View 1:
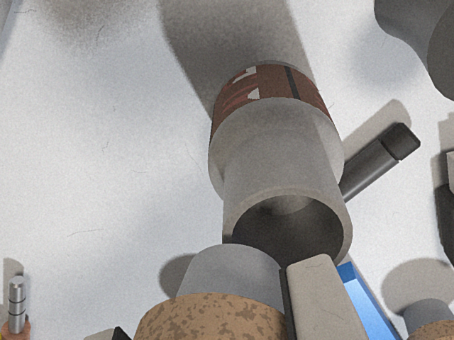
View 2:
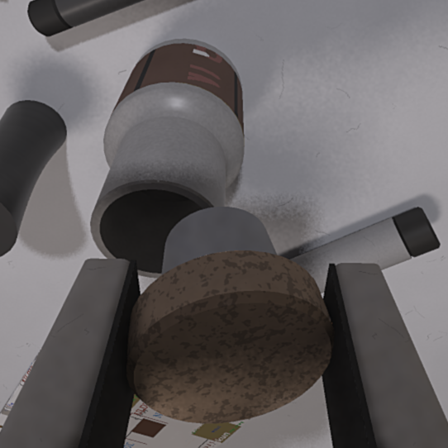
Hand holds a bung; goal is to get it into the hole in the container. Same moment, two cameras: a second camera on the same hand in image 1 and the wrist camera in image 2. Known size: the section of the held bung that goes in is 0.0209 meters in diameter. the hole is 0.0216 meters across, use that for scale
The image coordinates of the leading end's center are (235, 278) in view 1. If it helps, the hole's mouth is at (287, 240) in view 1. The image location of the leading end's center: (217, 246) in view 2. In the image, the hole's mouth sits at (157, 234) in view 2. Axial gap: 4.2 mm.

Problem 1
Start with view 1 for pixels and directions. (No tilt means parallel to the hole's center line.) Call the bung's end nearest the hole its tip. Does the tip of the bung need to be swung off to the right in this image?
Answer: No.
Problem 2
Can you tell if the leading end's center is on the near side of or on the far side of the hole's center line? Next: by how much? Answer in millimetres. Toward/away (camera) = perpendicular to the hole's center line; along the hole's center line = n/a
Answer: Far side, 5.1 mm
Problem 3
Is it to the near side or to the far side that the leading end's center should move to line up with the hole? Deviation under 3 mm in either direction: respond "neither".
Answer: Near side
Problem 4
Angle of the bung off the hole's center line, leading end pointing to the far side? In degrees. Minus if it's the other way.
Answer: -3
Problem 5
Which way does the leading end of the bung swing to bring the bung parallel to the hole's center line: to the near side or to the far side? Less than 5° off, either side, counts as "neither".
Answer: neither
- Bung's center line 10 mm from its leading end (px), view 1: (228, 323)
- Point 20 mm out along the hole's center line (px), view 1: (300, 327)
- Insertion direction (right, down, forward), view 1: [0.01, -0.52, 0.85]
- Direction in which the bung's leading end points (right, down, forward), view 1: [0.13, -0.57, 0.81]
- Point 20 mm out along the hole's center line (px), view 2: (138, 328)
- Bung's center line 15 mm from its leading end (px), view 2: (227, 318)
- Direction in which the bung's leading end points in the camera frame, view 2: [-0.16, -0.51, 0.85]
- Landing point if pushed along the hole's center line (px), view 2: (218, 230)
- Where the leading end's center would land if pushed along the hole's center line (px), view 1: (235, 263)
